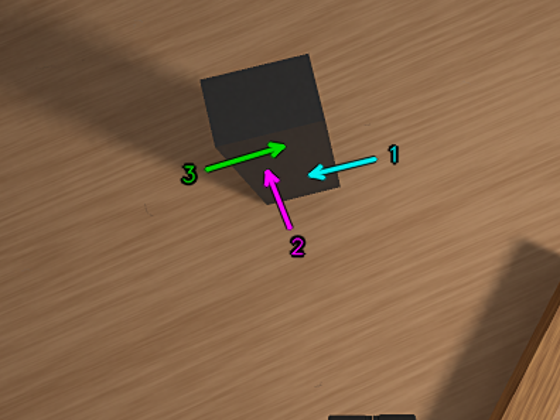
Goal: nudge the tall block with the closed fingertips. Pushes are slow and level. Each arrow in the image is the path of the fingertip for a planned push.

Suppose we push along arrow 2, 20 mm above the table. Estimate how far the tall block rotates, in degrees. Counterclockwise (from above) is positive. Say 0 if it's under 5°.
-30
